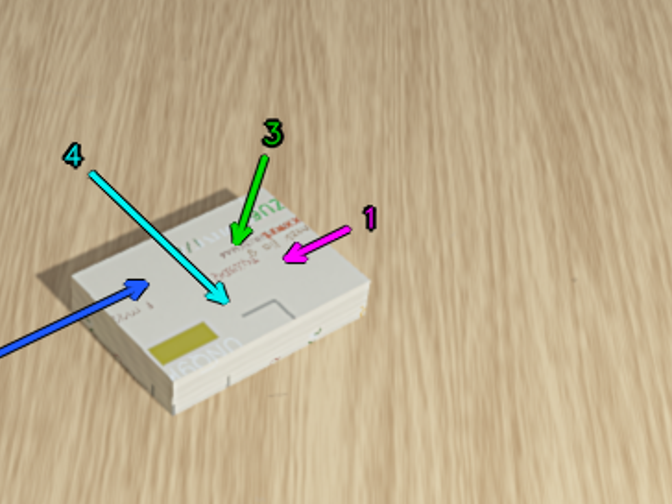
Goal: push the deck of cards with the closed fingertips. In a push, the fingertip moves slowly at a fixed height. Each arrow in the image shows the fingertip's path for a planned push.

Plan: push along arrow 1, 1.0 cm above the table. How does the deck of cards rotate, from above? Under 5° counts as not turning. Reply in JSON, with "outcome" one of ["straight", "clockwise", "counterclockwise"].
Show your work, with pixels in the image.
The push goes from [347, 229] to [287, 258].
In the image, it goes mostly left.
The center of mass is at [219, 295].
The push's line passes through the center of mass.
Pushing left, through the center of mass, slides it with almost no turn.
Answer: {"outcome": "straight"}
